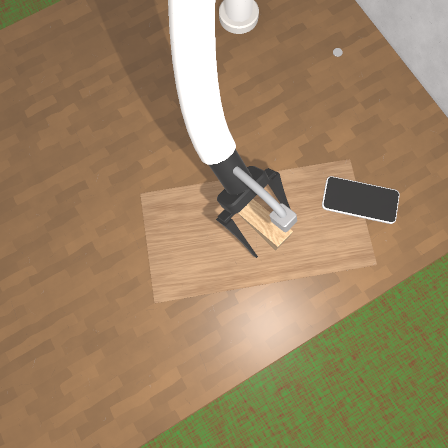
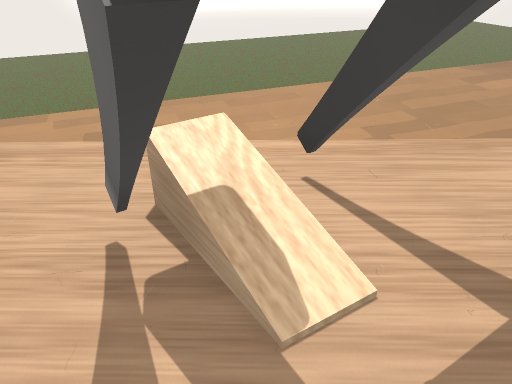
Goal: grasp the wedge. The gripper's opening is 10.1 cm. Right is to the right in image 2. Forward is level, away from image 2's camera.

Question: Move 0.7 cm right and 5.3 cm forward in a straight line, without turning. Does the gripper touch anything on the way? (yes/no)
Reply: yes
